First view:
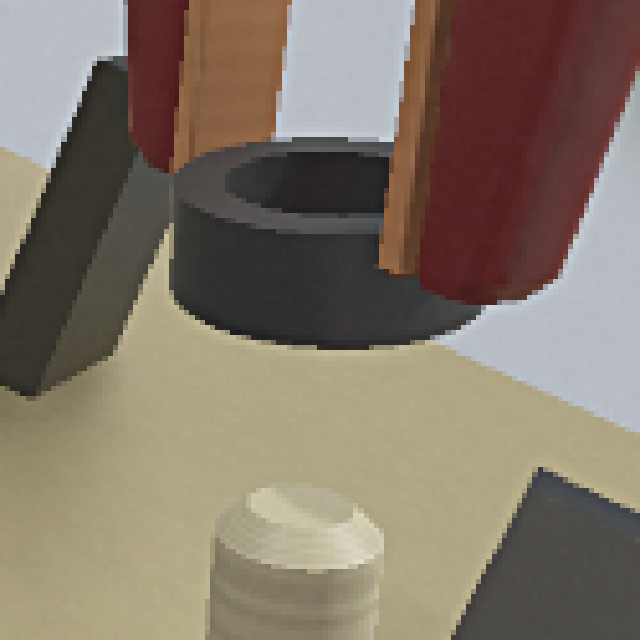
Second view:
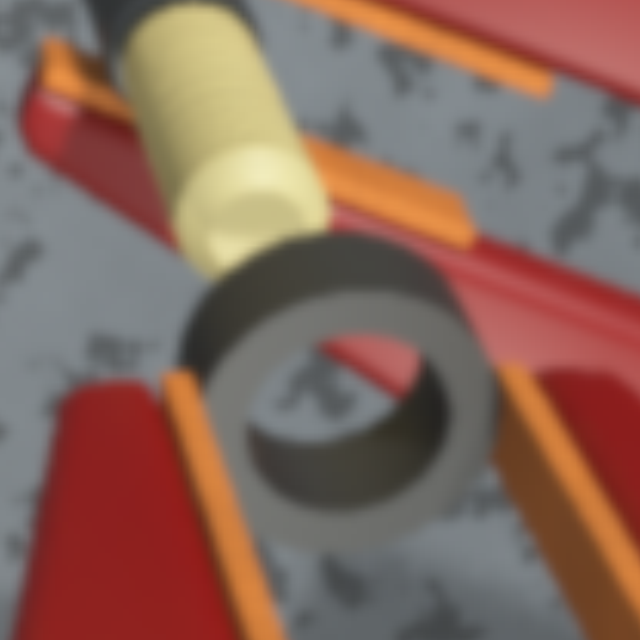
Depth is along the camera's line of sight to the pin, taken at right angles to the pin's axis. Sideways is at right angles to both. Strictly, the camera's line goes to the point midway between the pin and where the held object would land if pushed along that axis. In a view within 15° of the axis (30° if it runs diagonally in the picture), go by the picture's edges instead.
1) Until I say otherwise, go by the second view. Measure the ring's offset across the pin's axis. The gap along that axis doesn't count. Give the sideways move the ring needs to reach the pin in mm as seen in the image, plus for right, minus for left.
-0.8 mm

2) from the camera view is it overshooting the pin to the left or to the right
to the right

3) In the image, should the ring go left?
Yes

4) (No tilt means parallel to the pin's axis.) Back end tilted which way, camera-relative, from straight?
Away from the camera.

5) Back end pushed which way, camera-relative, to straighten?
Toward the camera.

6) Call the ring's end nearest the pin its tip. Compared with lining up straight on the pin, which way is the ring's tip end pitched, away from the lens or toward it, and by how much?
Toward the lens, 2.8°

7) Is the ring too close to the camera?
No.

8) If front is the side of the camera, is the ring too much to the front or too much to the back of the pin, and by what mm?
Too much to the back, 0.8 mm.

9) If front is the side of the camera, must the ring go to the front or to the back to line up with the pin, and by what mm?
To the front, 0.8 mm.
